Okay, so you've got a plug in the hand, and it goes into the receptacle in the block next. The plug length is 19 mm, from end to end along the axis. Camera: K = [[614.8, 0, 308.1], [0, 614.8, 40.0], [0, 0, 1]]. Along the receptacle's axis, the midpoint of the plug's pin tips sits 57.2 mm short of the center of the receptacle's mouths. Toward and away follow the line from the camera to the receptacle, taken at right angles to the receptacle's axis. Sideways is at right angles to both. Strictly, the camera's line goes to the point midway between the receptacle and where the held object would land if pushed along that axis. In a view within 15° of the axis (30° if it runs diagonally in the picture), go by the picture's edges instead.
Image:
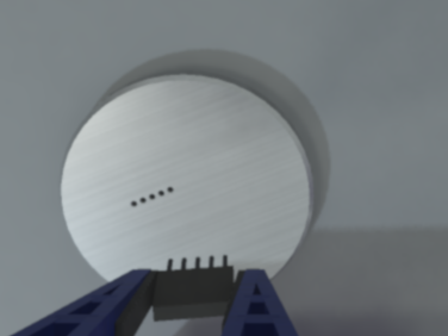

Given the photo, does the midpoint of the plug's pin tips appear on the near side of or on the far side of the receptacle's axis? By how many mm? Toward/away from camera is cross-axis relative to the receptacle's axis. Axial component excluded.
Near side, 19.0 mm
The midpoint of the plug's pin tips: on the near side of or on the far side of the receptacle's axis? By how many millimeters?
Near side, 19.0 mm
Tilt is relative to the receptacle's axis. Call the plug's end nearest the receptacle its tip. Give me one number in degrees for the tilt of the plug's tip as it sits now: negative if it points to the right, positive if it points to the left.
+7°
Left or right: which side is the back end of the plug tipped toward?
Right
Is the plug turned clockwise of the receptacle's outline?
Yes.
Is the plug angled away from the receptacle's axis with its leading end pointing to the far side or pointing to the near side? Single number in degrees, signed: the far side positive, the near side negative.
-3
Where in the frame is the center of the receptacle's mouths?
[152, 196]
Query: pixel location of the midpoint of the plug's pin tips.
[197, 258]
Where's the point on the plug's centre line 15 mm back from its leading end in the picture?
[194, 298]
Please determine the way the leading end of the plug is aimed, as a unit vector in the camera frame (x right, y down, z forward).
[-0.12, -0.30, 0.95]
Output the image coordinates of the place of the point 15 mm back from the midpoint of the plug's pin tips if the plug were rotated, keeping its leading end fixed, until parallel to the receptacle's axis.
[188, 294]
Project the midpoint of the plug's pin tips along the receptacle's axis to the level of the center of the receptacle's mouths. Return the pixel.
[221, 167]
